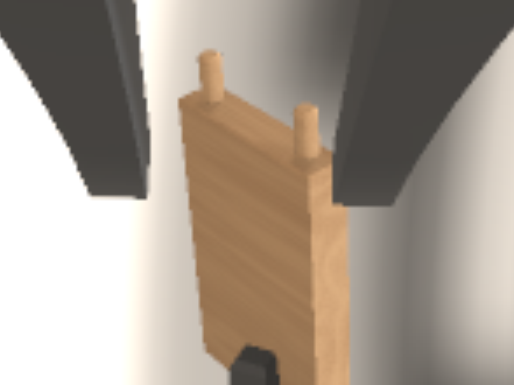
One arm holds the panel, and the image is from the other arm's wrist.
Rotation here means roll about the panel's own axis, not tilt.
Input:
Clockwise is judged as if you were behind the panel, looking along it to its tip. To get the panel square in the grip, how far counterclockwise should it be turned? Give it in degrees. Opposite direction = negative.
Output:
-26

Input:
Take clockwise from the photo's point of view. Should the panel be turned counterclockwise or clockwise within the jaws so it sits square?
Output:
counterclockwise

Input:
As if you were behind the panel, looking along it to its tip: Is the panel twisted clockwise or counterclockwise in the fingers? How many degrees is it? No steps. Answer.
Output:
26° counterclockwise

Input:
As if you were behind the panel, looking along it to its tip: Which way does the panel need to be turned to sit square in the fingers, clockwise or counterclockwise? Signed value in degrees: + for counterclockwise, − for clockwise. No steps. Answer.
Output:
-26
